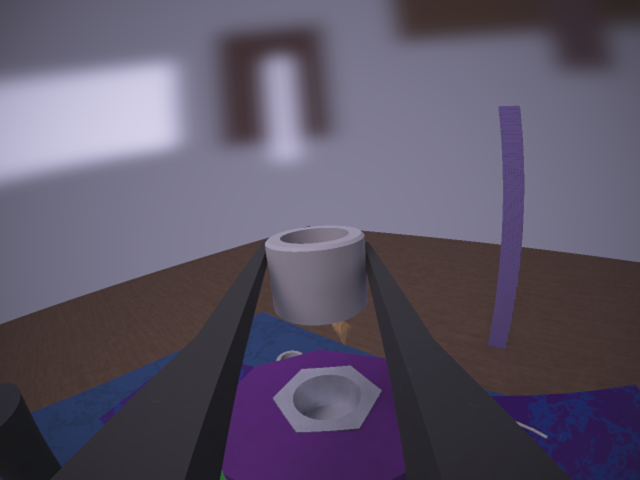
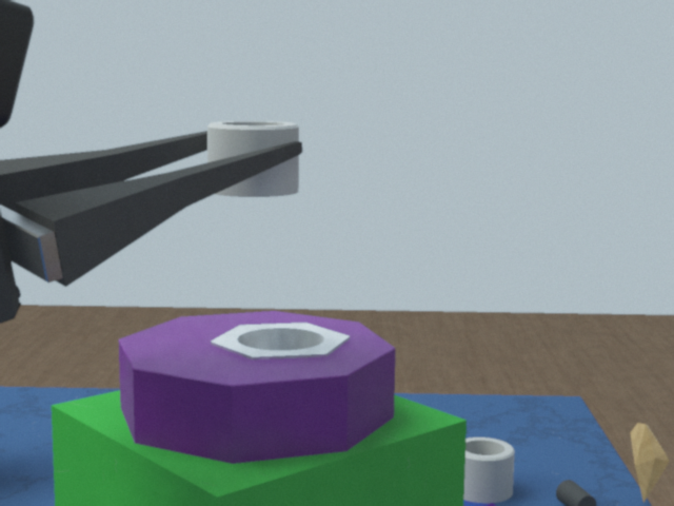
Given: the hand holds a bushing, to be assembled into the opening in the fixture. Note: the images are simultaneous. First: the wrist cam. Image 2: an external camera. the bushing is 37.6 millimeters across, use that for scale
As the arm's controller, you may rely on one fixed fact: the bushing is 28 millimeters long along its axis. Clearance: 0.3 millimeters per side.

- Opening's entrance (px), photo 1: (326, 395)
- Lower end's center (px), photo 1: (320, 302)
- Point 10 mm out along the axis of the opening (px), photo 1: (325, 382)
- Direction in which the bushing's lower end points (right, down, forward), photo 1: [0.09, 0.96, 0.26]
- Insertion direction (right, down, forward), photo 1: [0.09, 0.96, 0.26]
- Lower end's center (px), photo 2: (253, 191)
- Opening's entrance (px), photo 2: (280, 338)
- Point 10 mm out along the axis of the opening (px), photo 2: (280, 316)
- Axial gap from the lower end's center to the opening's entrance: 66 mm
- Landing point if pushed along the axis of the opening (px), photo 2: (253, 346)
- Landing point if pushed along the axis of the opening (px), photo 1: (331, 415)
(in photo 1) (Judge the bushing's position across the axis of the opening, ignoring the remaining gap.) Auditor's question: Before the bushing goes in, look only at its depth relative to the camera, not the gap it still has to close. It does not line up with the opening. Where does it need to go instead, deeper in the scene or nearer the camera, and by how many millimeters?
Deeper in the scene, 16 mm
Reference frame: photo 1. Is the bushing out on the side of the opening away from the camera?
No
